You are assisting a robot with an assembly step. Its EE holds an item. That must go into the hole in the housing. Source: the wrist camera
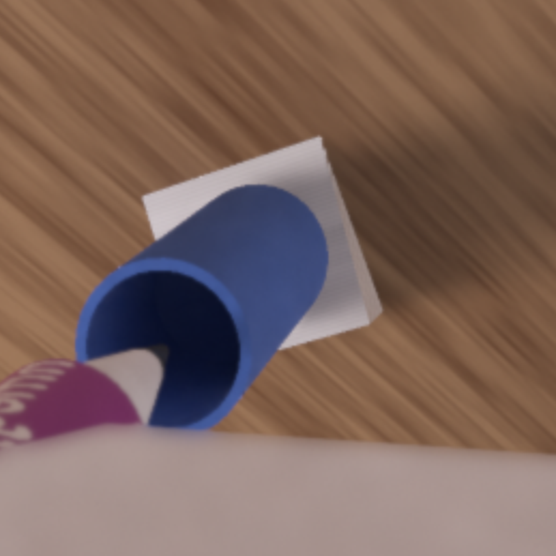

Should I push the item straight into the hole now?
Yes. It's lined up and straight, so push it straight in.
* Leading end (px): x=161, y=351
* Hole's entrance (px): x=162, y=351
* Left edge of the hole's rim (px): x=85, y=345
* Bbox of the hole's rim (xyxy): [86, 270, 239, 428]
